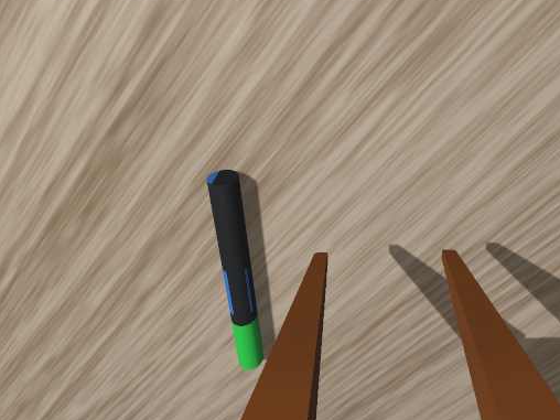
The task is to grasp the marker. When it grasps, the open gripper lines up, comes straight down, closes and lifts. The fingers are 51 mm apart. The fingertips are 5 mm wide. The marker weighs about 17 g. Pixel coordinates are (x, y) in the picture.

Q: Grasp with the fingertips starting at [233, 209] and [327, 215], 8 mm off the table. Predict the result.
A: A finger hits the marker on the way in.
